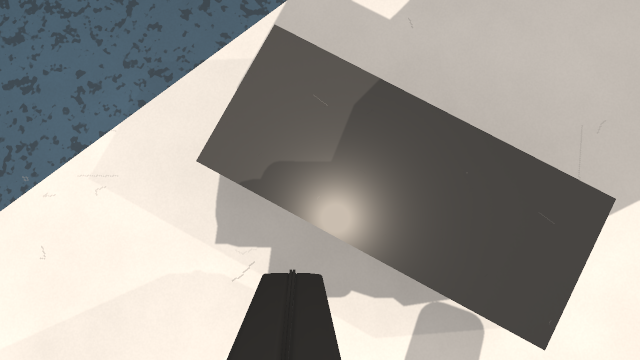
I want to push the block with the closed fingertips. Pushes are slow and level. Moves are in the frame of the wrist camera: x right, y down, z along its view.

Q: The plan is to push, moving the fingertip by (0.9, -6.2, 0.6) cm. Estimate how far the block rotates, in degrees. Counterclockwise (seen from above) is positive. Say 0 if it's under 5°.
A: -40

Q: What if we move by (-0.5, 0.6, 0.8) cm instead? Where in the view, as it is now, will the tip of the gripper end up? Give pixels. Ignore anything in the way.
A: (280, 300)

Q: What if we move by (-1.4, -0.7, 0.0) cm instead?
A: (247, 263)
